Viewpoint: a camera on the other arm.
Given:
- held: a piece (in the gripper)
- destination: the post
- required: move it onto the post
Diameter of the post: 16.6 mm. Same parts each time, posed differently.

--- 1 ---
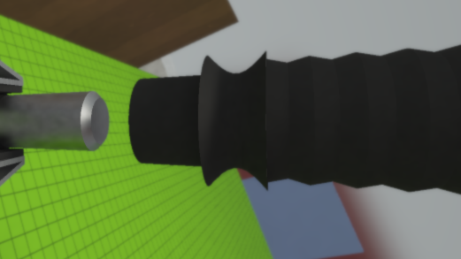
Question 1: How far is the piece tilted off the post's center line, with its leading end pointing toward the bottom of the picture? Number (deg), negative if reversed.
0

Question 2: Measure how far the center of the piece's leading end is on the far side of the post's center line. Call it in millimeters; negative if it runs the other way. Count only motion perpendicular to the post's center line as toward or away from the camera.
0.0

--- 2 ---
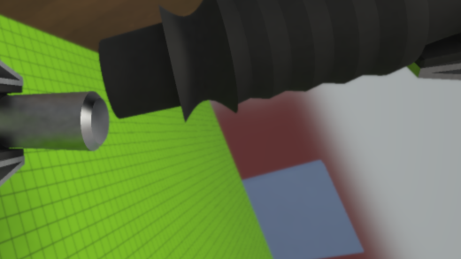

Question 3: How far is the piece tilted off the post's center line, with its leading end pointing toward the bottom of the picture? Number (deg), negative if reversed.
11

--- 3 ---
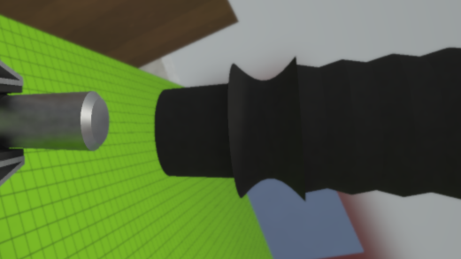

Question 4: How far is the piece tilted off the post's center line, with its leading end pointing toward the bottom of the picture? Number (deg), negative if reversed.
3

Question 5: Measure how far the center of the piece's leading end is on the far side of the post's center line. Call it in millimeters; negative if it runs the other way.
1.2

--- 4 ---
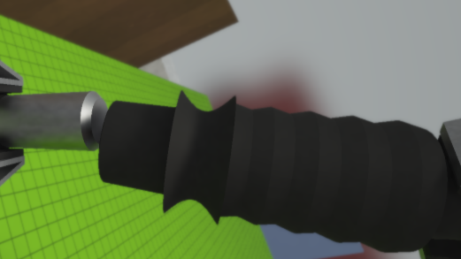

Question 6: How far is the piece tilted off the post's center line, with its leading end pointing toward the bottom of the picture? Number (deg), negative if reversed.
-8

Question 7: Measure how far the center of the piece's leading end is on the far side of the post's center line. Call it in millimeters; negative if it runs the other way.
-1.7

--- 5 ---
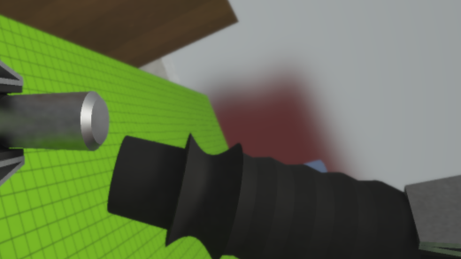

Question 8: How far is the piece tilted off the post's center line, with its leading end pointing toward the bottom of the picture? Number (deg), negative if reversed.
-11

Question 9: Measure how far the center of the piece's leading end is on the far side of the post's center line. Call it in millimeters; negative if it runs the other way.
4.5

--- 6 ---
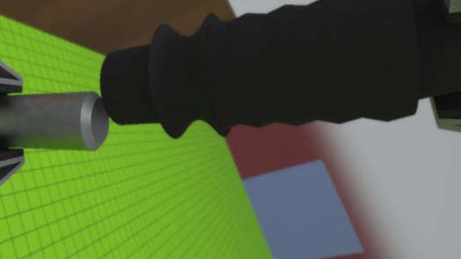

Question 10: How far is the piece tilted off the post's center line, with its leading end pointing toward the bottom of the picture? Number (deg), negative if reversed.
4

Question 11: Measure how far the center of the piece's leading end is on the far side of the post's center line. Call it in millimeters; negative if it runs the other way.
9.9
